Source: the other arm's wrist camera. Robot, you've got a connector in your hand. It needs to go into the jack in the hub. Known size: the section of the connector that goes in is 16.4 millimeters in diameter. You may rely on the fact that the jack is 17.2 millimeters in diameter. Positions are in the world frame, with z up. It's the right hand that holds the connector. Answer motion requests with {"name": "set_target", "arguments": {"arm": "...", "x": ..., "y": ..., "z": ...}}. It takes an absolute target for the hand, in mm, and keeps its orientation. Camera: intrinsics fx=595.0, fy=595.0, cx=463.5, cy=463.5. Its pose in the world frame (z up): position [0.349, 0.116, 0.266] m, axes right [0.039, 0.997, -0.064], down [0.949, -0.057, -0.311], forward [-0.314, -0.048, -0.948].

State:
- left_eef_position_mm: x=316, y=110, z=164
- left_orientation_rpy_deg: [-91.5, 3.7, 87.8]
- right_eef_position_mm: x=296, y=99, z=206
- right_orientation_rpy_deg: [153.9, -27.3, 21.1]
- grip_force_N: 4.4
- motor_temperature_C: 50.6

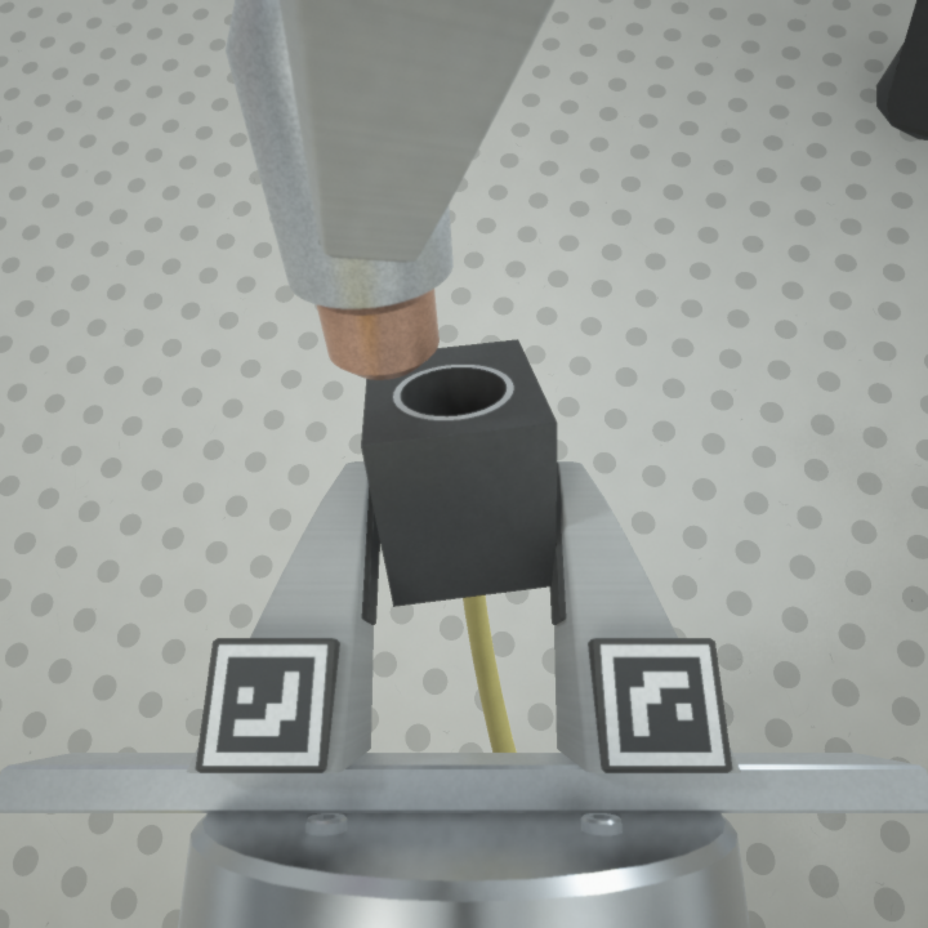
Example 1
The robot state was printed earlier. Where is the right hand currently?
x=296, y=99, z=206
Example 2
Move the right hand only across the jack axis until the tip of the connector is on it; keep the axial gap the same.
{"name": "set_target", "arguments": {"arm": "right", "x": 294, "y": 108, "z": 204}}
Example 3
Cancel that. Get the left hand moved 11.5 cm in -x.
{"name": "set_target", "arguments": {"arm": "left", "x": 201, "y": 110, "z": 164}}
